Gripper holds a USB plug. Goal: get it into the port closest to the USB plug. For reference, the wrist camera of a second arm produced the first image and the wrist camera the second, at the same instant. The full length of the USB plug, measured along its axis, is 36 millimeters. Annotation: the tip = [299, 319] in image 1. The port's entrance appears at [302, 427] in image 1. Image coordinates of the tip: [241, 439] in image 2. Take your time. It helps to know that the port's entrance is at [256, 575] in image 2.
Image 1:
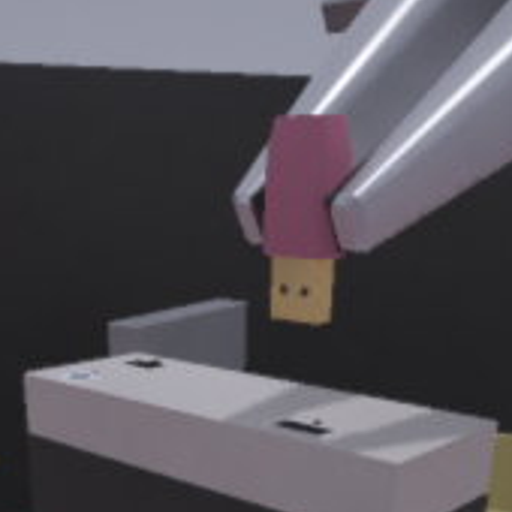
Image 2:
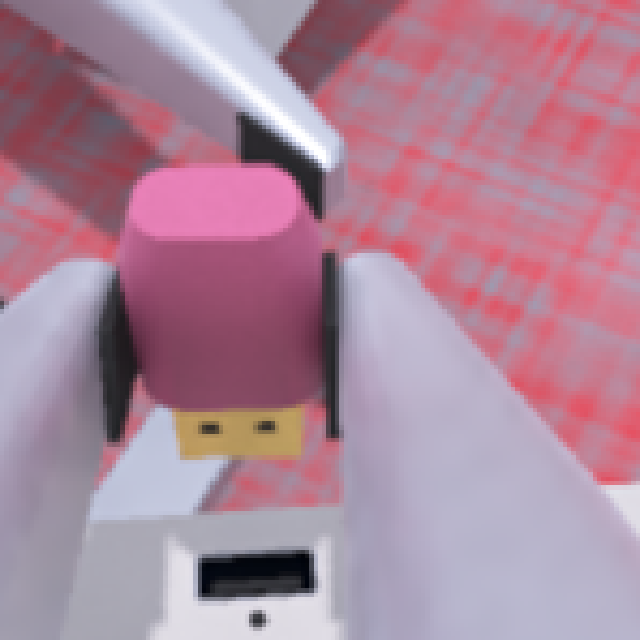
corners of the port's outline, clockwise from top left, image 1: [271, 424], [286, 420], [333, 430], [319, 435]
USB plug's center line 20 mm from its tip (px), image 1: [305, 211]
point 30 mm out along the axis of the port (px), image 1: [310, 281]
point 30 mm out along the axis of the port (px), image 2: [238, 426]
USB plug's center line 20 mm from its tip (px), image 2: [228, 319]
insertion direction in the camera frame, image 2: [0.01, 0.58, 0.82]
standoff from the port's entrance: 22.9 mm
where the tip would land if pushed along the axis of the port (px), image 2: [254, 550]
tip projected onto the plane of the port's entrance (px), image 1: [293, 430]

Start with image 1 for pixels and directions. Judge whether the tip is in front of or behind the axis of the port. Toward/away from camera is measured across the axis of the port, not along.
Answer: in front

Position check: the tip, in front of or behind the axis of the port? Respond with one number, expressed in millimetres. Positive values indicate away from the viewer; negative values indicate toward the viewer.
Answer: -2.5

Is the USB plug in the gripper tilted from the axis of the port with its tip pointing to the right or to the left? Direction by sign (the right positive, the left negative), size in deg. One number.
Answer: 0.0

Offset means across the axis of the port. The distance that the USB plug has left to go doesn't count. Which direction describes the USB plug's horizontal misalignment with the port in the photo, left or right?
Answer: Left

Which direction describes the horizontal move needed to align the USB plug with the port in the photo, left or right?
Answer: Right

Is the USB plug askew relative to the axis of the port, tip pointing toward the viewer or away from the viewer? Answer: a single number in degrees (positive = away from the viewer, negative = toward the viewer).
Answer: 0.0

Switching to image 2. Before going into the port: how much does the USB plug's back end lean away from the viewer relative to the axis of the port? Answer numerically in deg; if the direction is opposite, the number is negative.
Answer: 0.0
